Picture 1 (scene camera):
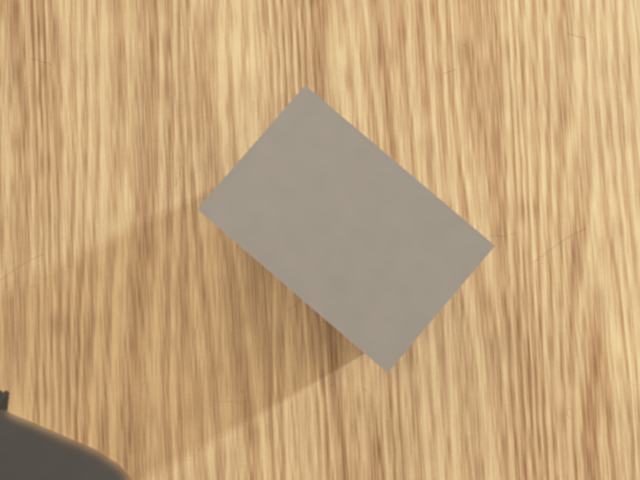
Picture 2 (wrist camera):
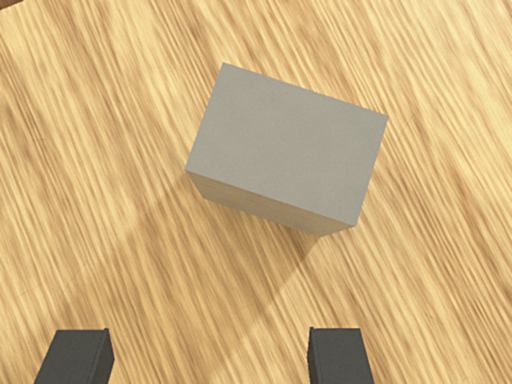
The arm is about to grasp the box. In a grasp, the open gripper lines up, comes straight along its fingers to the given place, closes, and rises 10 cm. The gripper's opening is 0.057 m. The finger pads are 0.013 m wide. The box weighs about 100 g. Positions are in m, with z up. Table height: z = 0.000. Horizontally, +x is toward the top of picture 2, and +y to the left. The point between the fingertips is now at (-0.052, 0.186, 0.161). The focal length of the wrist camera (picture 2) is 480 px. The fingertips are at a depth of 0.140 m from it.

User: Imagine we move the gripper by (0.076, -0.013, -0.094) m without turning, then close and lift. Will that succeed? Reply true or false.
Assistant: false

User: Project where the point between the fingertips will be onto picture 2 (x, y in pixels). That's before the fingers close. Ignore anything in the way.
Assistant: (250, 156)

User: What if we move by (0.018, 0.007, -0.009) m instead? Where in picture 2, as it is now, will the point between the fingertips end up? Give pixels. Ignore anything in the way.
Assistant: (192, 278)

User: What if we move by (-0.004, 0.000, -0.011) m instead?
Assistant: (212, 349)

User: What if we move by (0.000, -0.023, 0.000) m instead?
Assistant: (289, 342)

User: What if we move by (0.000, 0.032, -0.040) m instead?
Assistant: (131, 324)

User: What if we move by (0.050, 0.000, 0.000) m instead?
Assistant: (212, 173)

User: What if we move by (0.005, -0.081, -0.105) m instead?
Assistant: (382, 296)

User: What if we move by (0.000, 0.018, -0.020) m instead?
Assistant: (159, 333)

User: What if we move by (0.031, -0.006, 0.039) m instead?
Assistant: (227, 228)
